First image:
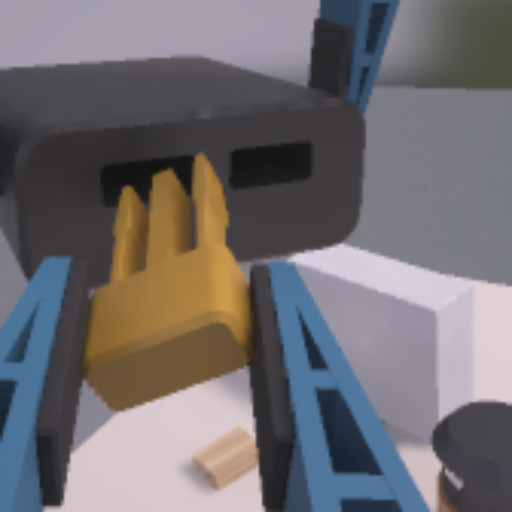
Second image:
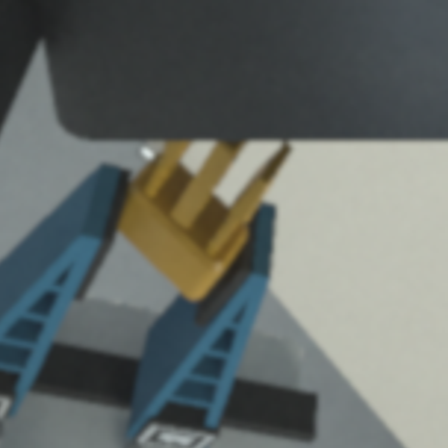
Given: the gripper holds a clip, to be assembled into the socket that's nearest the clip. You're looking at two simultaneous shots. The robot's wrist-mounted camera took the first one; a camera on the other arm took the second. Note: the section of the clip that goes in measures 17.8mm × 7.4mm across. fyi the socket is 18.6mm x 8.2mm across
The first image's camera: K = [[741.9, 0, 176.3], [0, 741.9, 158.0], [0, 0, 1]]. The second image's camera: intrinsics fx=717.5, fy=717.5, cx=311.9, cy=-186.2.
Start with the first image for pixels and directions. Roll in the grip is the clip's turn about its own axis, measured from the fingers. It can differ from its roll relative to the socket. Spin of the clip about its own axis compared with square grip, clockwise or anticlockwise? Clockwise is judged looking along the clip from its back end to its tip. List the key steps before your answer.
Across its tip, its midline runs from (131,204) to (212,169)
Square in the fingers, that would run from (126,185) to (217,188)
So it's rolled about 29° anticlockwise
So: Anticlockwise

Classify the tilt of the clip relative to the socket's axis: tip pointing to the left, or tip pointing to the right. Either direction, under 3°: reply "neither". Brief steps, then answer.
Tip at (171,186)
30 mm back along its center line: (168,299)
If it were straight, that would be at (250,245)
The difference has a component of 73.1 px to the left
At about 6.62 px/mm, that's 73.1 / 6.62 = 11.0 mm
Its back end leans asin(11.0 / 30) = 22° that way, so its tip points to the right
So: Right

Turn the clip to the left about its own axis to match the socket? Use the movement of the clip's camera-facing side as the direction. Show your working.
Across its tip, its midline runs from (131,204) to (212,169)
Matched to the socket, that would run from (125,185) to (217,188)
So it's rolled about 29° to the left
So: No

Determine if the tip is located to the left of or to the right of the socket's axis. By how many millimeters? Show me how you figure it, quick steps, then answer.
Tip at (171,186), socket at (149,180)
Gap along the axis ≈ 8.2 mm
Pushed straight in, it lands at (155,174)
Its miss has a component of 5.6 px to the right
Scale that way ≈ 5.1 px/mm
Offset = 5.6 / 5.1 = 1.1 mm
So: Right, 1.1 mm

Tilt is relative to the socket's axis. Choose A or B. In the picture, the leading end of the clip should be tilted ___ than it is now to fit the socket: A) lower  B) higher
A

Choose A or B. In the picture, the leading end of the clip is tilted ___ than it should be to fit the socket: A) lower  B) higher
B

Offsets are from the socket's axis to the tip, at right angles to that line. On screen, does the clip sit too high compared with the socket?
Yes

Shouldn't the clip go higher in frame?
No

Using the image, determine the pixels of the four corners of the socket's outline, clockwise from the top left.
(100,165), (195,154), (196,195), (102,208)

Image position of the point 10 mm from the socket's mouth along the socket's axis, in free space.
(169,196)

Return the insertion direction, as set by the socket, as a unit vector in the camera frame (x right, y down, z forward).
[-0.37, -0.24, 0.90]

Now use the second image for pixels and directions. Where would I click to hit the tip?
(240,130)

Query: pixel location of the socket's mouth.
(231,83)

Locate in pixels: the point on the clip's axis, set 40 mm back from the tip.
(172,234)

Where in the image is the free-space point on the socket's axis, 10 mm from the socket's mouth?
(234,133)

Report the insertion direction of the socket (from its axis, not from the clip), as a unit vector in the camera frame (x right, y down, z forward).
[0.00, -0.92, -0.39]

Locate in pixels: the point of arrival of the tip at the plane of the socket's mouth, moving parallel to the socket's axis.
(238,88)
